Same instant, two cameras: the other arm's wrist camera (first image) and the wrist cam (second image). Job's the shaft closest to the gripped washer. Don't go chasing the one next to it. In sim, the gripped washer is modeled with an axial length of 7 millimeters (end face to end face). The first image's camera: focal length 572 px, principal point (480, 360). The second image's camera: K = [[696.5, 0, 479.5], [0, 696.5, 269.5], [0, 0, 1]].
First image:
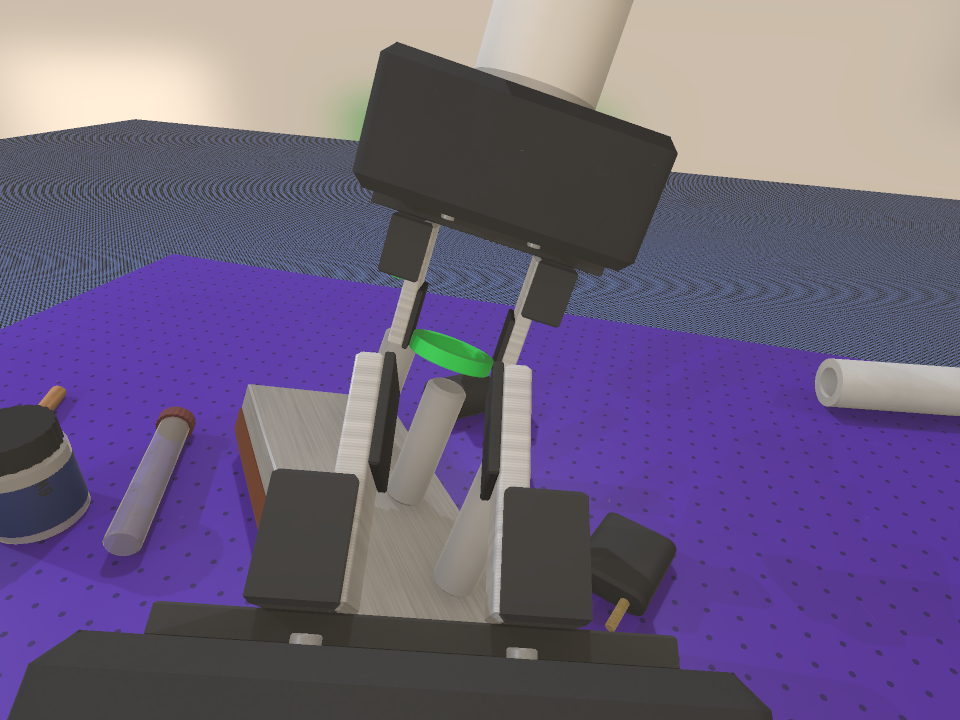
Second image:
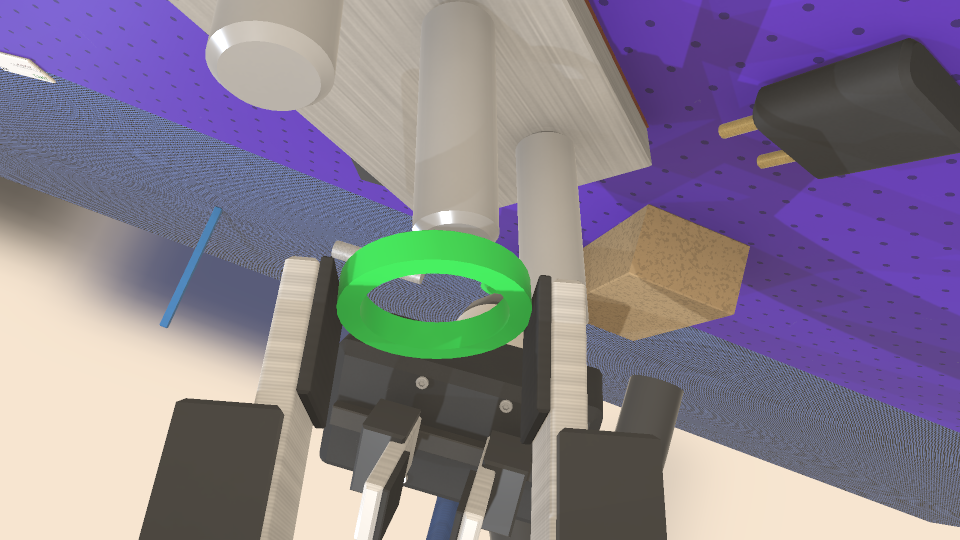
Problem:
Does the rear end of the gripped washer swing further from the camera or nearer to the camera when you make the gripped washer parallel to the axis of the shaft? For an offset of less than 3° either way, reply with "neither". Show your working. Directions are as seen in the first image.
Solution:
Leading end at (449, 359)
10 mm back along its center line: (457, 338)
If it were straight, that would be at (457, 339)
The difference has a component of 0.9 px further from the camera
At about 0.68 px/mm, that's 0.9 / 0.68 = 1.3 mm
Its rear end leans asin(1.3 / 10) = 7° that way, so its leading end points nearer to the camera
So: Nearer
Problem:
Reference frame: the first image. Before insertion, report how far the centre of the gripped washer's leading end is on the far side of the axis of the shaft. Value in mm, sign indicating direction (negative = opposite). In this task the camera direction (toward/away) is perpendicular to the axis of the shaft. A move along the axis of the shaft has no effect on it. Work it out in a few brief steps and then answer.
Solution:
The first image: leading end at (449, 359), shaft at (448, 385)
The second image: leading end at (435, 286), shaft at (455, 241)
Let g be the gap along the axis, d the offset away from the first image's camera, and s the offset to the right in the first image
s ≈ -3.9 mm
In the first image it looks 10.7 mm out along the axis: 0.93 g + 0.37 d = 10.7
In the second image it looks 9.0 mm out along the axis: 0.87 g - 0.48 d + 0.04 s = 9.0
Solving: g = 11.1 mm, d = 1.0 mm
So: 1.0
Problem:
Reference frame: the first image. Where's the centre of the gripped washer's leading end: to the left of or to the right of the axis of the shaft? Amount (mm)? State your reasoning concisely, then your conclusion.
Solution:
Leading end at (449, 359), shaft at (448, 385)
Gap along the axis ≈ 11.1 mm
Pushed straight on, it lands at (440, 381)
Its miss has a component of 8.9 px to the left
Scale that way ≈ 2.24 px/mm
Offset = 8.9 / 2.24 = 4.0 mm
So: 4.0 mm left
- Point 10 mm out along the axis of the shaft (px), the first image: (456, 365)
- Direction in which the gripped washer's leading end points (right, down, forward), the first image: [-0.37, 0.91, 0.19]
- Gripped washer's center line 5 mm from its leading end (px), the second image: (435, 307)
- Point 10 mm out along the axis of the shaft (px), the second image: (455, 284)
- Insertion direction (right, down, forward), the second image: [-0.01, -0.89, 0.45]
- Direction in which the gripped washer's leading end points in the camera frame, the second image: [-0.02, -0.83, 0.56]
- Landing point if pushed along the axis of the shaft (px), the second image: (437, 237)
